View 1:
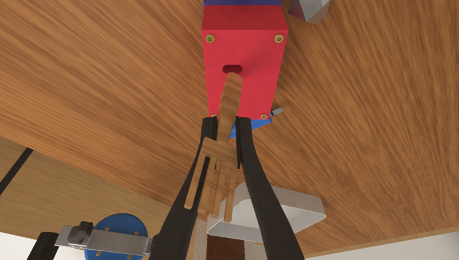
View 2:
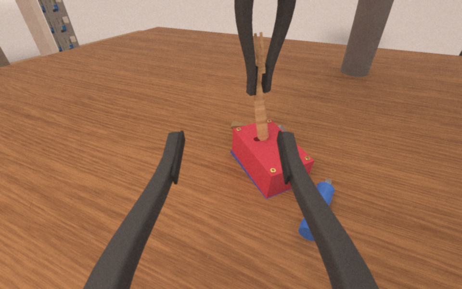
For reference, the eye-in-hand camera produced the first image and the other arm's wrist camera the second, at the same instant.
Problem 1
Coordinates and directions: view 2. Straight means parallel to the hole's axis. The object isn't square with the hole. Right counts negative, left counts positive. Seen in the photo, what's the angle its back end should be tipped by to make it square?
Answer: -13°
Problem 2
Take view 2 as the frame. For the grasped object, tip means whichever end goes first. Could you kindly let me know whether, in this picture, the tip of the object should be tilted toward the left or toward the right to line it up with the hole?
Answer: The tip should be tilted toward the left.
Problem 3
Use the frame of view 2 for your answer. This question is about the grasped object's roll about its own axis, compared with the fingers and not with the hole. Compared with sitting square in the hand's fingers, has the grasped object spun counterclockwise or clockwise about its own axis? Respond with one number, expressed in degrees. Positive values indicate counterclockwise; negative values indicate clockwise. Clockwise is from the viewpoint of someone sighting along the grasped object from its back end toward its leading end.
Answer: -25
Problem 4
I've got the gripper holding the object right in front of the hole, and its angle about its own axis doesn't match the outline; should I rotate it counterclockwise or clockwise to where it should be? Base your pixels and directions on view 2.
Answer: Rotate it 24° counterclockwise.
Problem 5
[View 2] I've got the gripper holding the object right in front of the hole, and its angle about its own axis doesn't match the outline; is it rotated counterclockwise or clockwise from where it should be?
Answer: It's rotated 24° clockwise from where it should be.
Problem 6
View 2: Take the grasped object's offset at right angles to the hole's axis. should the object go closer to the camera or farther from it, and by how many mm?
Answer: farther from the camera, 2.6 mm
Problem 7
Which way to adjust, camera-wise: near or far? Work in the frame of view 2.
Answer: Far.
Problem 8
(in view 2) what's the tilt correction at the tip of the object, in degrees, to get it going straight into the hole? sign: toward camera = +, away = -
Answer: -6°
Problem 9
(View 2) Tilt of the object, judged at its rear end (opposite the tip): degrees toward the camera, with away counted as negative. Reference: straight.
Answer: -6°
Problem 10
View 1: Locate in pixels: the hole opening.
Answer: [232, 69]
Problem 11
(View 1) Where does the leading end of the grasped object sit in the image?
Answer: [235, 75]
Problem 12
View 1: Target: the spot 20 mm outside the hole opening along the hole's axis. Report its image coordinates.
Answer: [232, 86]
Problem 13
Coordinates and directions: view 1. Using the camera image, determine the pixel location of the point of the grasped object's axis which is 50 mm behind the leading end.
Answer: [228, 112]
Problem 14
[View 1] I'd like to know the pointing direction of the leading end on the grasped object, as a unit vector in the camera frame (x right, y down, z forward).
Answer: [0.12, -0.63, 0.77]
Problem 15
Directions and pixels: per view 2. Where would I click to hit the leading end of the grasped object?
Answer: [263, 139]
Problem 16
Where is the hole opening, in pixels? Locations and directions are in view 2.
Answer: [259, 138]
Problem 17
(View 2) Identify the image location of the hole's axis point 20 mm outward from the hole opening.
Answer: [261, 125]
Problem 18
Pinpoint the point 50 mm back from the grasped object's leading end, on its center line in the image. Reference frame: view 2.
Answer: [259, 101]
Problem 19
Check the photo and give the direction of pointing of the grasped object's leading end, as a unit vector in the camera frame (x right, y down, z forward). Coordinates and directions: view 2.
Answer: [0.16, 0.83, 0.53]
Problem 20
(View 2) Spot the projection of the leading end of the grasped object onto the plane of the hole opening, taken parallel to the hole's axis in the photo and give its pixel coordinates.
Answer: [263, 140]
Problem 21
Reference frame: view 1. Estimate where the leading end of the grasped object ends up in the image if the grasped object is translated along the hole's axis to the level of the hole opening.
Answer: [235, 74]
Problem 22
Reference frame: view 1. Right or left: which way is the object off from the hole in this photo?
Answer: It's off to the right.
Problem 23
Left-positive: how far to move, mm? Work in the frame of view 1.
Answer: 2.1 mm
